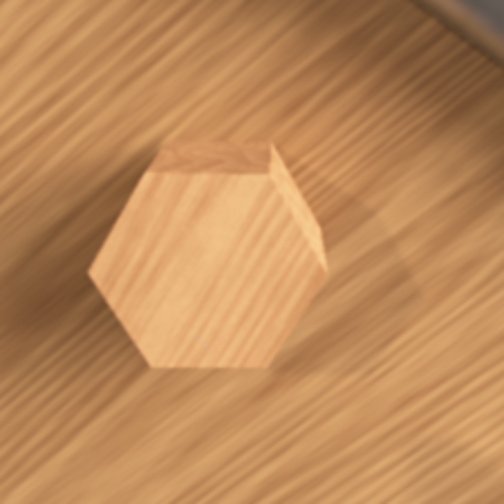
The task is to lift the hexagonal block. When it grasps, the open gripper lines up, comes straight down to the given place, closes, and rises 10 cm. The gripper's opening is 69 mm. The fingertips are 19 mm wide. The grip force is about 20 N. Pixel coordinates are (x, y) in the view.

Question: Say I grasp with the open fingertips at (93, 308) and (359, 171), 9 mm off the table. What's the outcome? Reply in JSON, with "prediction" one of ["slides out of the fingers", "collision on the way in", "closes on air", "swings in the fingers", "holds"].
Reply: {"prediction": "holds"}
